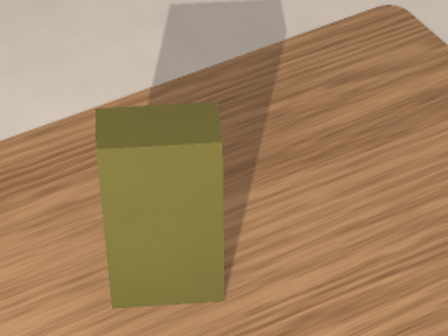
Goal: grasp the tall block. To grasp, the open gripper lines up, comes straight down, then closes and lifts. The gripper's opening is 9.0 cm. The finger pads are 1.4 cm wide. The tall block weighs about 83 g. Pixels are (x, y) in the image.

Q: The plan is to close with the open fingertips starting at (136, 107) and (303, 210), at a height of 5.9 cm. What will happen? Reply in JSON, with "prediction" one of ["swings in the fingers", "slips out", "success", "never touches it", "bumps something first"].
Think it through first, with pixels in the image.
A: Way in: clear.
The fingers overlap it by 2.6 cm from their tips.
They meet a corner or a slope.
That's too steep for friction to hold.
Answer: {"prediction": "slips out"}
